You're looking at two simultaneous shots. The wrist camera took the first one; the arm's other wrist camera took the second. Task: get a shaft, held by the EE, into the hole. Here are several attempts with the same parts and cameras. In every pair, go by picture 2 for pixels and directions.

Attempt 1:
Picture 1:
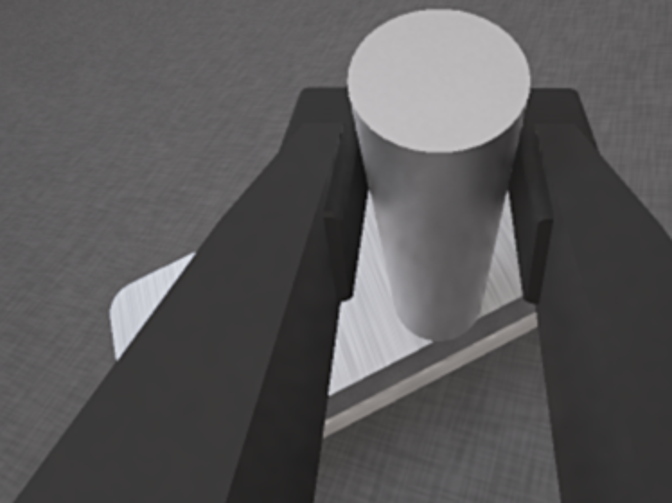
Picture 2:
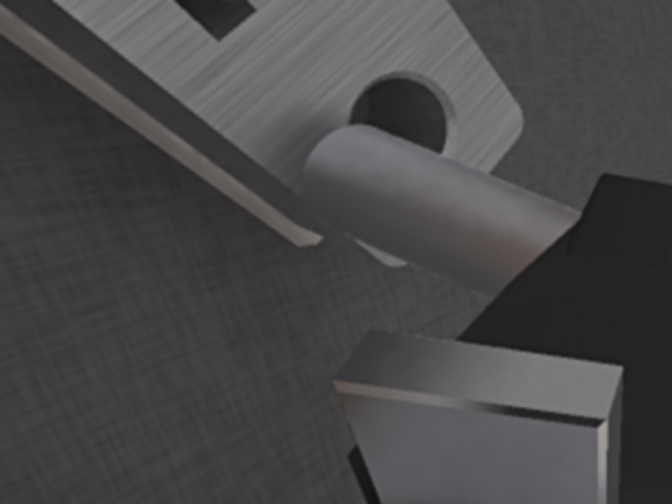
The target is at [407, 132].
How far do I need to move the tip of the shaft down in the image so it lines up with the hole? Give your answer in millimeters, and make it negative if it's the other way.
-12.8
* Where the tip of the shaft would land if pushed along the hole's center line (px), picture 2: [335, 171]

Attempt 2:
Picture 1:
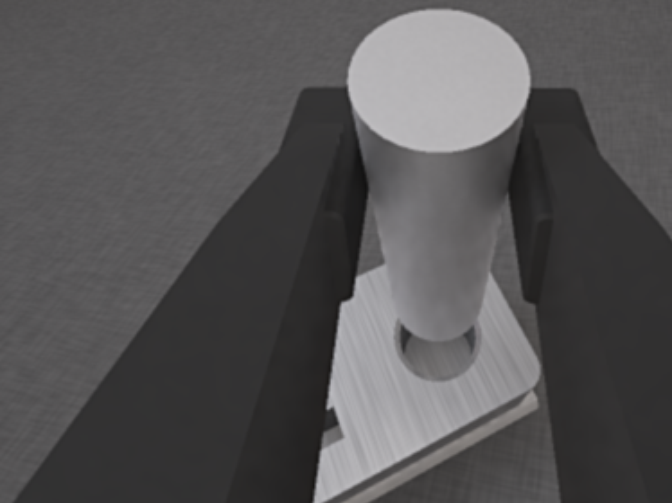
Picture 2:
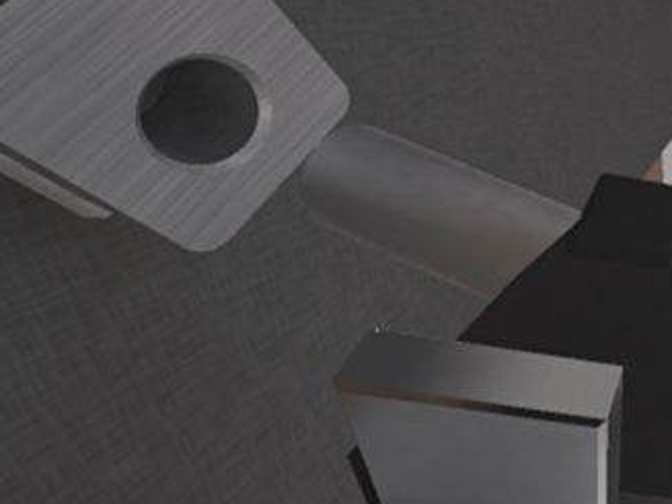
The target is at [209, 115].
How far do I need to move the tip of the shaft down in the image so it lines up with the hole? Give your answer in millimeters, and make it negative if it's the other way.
0.0
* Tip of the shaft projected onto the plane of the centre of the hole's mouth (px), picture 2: [209, 115]
